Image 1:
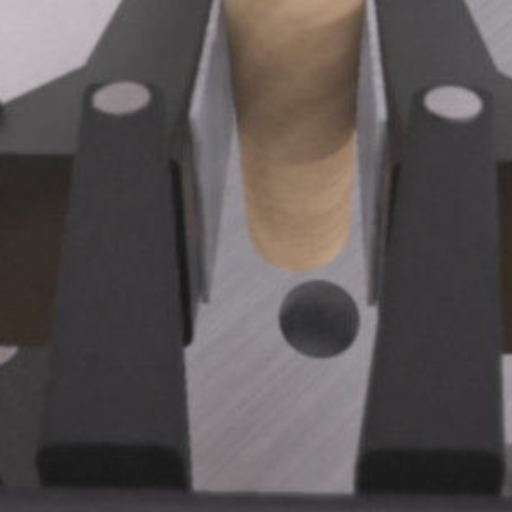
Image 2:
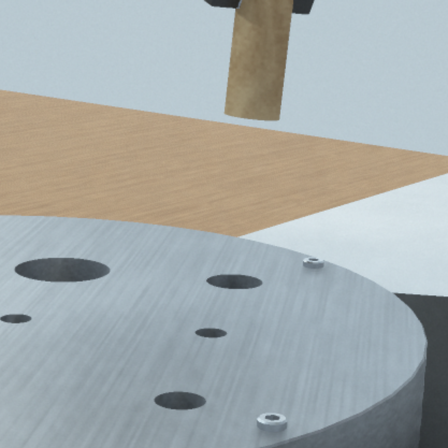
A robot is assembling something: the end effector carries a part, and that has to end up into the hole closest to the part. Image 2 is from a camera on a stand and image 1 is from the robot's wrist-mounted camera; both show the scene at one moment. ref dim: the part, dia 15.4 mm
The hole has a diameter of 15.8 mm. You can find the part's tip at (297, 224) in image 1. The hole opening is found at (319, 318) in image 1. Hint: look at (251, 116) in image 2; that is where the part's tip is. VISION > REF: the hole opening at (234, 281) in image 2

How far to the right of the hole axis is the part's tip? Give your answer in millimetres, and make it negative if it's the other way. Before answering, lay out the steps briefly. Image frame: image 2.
Tip at (251, 116), hole at (234, 281)
Gap along the axis ≈ 45.1 mm
Pushed straight in, it lands at (244, 274)
Its miss has a component of 10.0 px right
Scale that way ≈ 3.55 px/mm
Offset = 10.0 / 3.55 = 2.8 mm
So: +2.8

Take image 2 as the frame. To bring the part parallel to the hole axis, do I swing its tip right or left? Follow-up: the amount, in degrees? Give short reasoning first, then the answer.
Tip at (251, 116)
30 mm back along its center line: (264, 6)
If it were straight, that would be at (256, 5)
The difference has a component of 7.6 px right
At about 3.7 px/mm, that's 7.6 / 3.7 = 2.1 mm
Its upper end leans asin(2.1 / 30) = 4° that way, so its tip points left
So: Right, 4 deg

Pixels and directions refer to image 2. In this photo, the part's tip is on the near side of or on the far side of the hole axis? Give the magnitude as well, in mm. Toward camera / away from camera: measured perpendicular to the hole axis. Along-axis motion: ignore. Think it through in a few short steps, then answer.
Image 2: tip at (251, 116), hole at (234, 281)
Image 1: tip at (297, 224), hole at (319, 318)
Let g be the gap along the axis, d the offset away from image 2's camera, and s the offset to the right in image 2
s ≈ 2.8 mm
In image 2 it looks 45.7 mm out along the axis: 0.96 g + 0.26 d = 45.7
In image 1 it looks 12.5 mm out along the axis: 0.4 g - 0.81 d + 0.43 s = 12.5
Solving: g = 45.3 mm, d = 8.4 mm
So: Far side, 8.4 mm

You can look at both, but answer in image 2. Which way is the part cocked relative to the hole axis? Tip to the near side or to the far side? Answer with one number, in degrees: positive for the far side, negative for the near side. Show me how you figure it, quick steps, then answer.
If it were straight, the part would be seen about 82° from end-on
It's seen about 84° from end-on
Its upper end leans 84 - 82 = 2° to the far side, so its tip points to the near side
So: -2
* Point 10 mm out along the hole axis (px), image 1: (324, 296)
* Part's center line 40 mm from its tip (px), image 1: (294, 57)
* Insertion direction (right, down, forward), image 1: [-0.08, 0.63, 0.77]
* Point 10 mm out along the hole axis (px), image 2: (236, 246)
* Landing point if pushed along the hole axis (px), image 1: (280, 339)

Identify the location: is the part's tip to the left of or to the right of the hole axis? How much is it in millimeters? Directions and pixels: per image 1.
Left, 6.6 mm

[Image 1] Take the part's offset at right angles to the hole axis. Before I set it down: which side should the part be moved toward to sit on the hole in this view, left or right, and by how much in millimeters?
Right, 6.6 millimeters
